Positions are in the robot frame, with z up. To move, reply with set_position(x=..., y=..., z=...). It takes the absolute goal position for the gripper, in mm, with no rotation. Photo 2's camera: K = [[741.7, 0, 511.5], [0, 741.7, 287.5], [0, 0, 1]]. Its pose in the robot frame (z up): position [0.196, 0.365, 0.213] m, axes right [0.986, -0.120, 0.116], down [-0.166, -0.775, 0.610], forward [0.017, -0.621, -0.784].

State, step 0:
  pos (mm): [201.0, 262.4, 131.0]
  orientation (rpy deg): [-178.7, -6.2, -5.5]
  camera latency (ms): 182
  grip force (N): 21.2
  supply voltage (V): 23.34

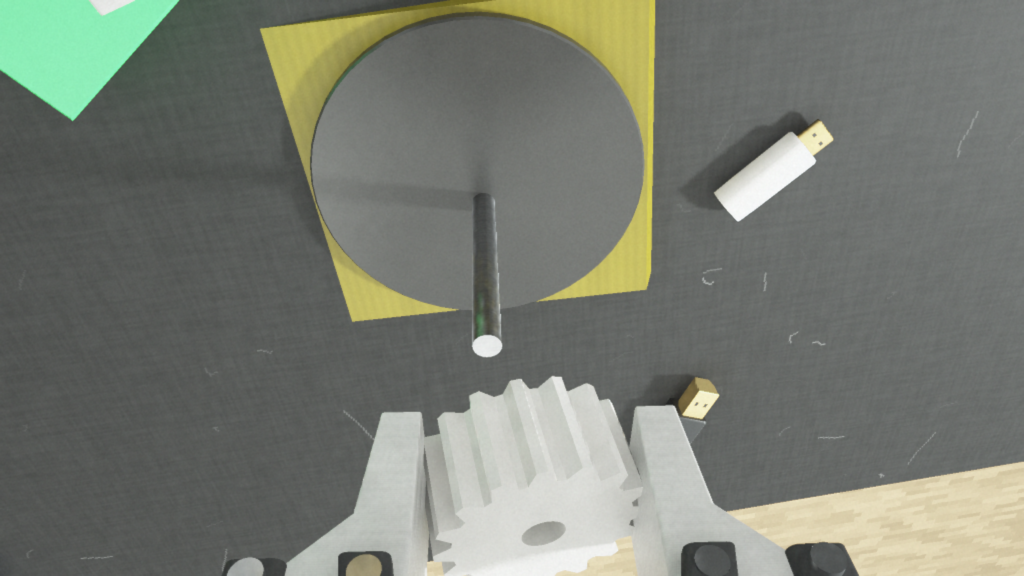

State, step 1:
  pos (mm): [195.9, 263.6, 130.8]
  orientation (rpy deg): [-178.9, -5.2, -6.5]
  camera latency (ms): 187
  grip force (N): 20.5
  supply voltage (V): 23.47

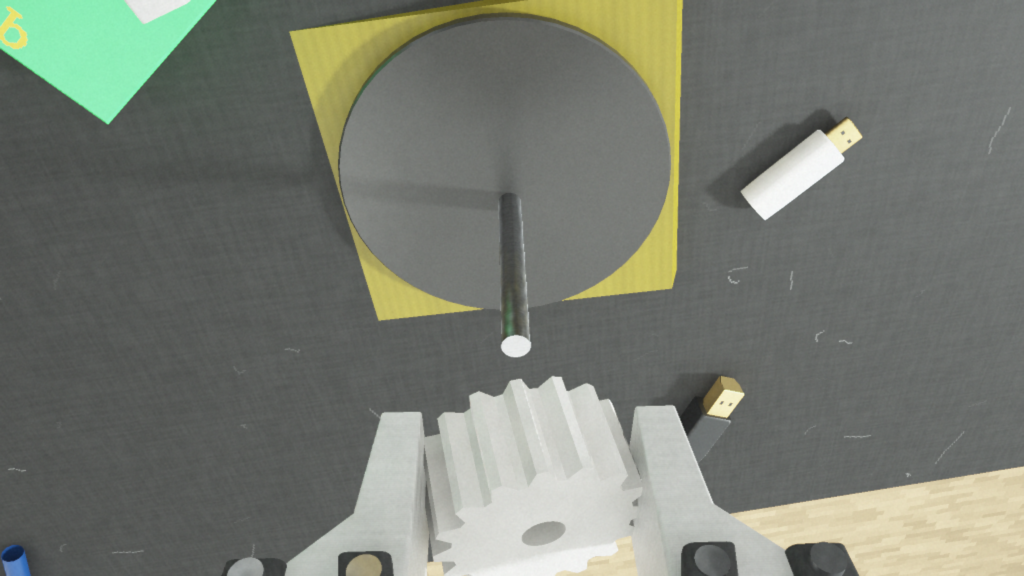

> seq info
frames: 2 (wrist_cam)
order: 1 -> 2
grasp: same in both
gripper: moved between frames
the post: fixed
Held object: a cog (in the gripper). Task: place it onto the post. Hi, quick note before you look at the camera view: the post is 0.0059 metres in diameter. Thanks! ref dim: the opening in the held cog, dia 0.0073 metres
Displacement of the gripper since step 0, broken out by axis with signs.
[-5.1, 1.2, -0.2]
